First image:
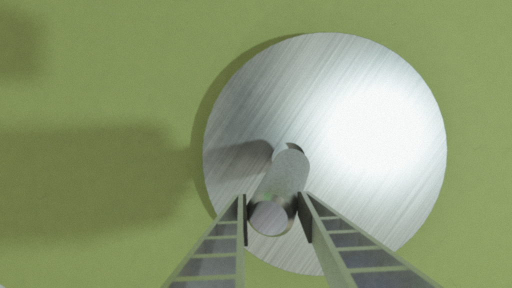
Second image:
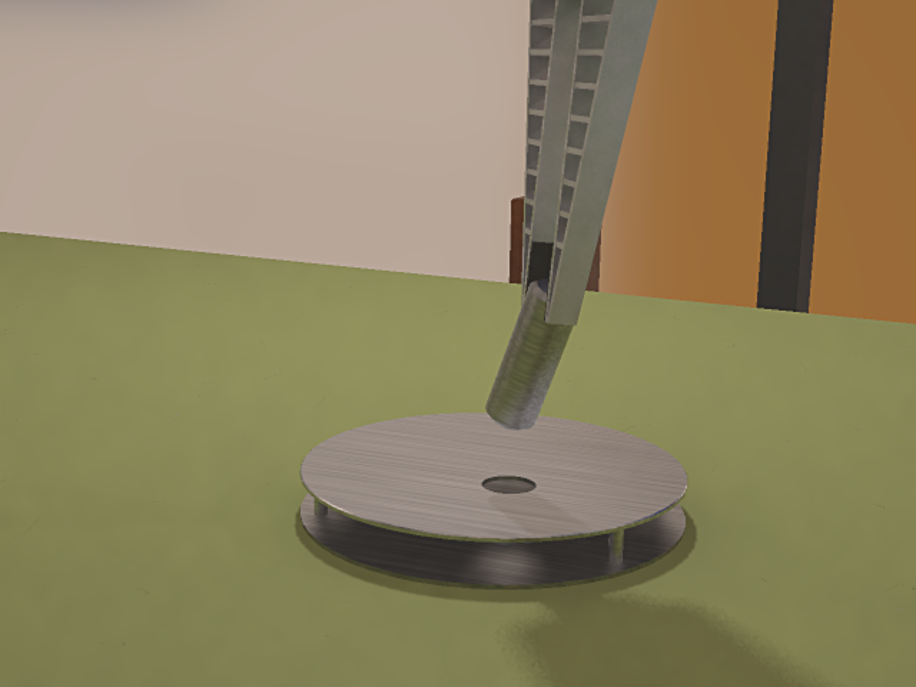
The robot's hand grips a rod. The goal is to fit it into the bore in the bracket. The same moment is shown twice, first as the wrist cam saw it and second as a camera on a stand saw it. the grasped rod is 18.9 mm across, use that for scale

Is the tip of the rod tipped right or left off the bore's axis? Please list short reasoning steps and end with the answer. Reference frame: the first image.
Tip at (292, 164)
50 mm back along its center line: (270, 214)
If it were straight, that would be at (311, 187)
The difference has a component of 39.5 px left
At about 2.66 px/mm, that's 39.5 / 2.66 = 14.8 mm
Its tail end leans asin(14.8 / 50) = 17° that way, so its tip points right
Answer: right
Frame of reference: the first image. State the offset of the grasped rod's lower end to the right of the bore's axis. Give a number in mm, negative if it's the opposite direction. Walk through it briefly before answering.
Tip at (292, 164), bore at (288, 159)
Gap along the axis ≈ 25.3 mm
Pushed straight in, it lands at (286, 157)
Its miss has a component of 2.6 px left
Scale that way ≈ 1.7 px/mm
Offset = 2.6 / 1.7 = 1.5 mm
Answer: -1.5
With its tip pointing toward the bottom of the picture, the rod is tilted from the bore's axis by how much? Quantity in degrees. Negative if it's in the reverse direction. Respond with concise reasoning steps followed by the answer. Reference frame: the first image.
Tip at (292, 164)
50 mm back along its center line: (270, 214)
If it were straight, that would be at (311, 187)
The difference has a component of 28.4 px toward the bottom of the picture
At about 2.61 px/mm, that's 28.4 / 2.61 = 10.9 mm
Its tail end leans asin(10.9 / 50) = 13° that way, so its tip points toward the top of the picture
Answer: -13
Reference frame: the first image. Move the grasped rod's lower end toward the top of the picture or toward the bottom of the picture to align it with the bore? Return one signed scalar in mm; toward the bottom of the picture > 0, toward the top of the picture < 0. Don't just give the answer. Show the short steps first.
Tip at (292, 164), bore at (288, 159)
Gap along the axis ≈ 25.3 mm
Pushed straight in, it lands at (286, 157)
Its miss has a component of 2.0 px toward the top of the picture
Scale that way ≈ 1.69 px/mm
Offset = 2.0 / 1.69 = 1.2 mm
Answer: 1.2
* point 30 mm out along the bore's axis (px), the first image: (296, 168)
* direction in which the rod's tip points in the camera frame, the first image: [0.27, -0.32, 0.91]
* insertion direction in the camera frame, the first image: [-0.03, -0.11, 0.99]
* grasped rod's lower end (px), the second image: (508, 418)
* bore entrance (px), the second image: (508, 484)
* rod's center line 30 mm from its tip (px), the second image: (535, 347)
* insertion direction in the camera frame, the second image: [-0.02, 0.98, 0.22]
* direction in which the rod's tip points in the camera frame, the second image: [-0.29, 0.85, 0.44]
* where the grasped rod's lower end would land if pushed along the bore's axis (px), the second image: (506, 486)
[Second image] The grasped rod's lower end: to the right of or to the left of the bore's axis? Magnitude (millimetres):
left, 0.7 mm
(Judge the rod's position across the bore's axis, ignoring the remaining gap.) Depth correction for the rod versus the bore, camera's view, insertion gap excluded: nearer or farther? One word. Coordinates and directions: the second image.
farther
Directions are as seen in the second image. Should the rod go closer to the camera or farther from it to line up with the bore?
Farther
